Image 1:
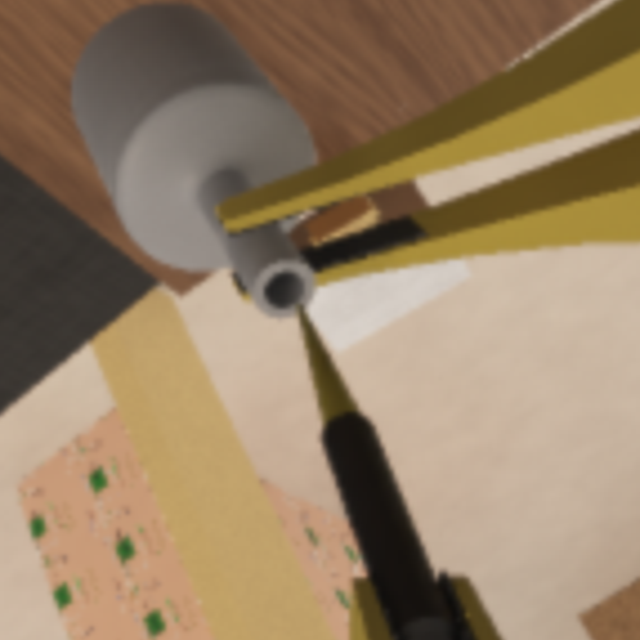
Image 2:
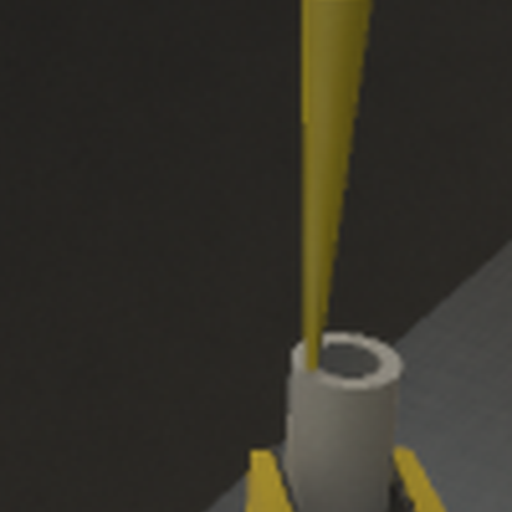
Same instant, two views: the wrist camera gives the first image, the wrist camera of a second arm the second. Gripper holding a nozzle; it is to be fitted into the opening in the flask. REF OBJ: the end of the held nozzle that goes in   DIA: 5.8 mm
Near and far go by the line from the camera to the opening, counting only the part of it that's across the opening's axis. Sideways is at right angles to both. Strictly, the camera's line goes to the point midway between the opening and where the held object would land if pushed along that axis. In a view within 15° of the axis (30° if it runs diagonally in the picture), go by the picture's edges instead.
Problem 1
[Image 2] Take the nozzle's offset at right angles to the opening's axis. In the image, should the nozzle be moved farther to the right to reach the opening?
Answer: Yes
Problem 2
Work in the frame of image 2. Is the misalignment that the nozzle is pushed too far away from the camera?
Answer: No
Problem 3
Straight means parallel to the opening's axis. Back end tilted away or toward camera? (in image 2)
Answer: away
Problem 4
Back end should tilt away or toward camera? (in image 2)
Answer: toward
